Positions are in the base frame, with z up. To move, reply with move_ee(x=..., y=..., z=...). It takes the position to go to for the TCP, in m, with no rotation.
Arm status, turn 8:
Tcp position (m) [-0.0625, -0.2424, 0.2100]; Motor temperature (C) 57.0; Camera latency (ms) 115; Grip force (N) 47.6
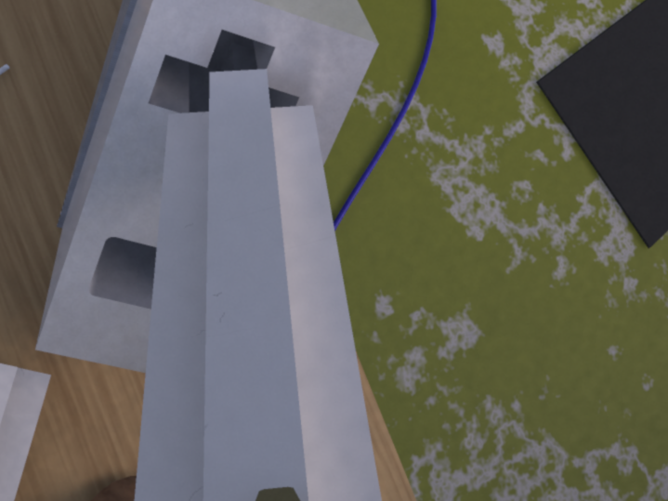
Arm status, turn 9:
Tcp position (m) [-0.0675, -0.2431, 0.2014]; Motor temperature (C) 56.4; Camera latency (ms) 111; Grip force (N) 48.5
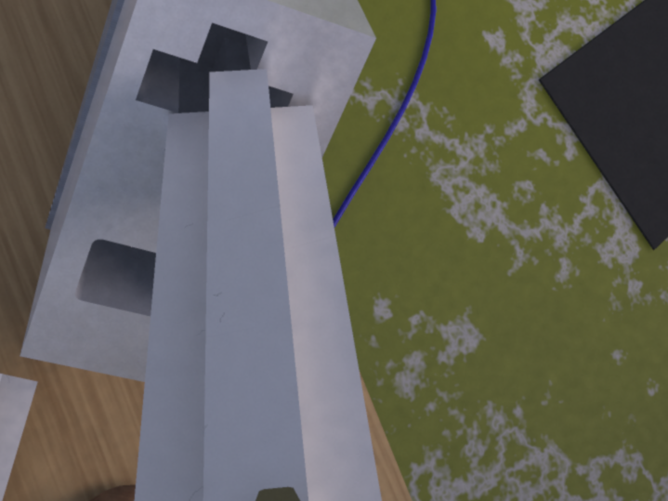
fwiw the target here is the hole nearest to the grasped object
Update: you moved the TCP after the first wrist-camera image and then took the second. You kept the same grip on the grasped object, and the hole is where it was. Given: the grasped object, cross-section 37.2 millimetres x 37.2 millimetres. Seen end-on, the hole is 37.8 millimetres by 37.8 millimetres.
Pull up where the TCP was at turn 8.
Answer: [-0.0625, -0.2424, 0.2100]
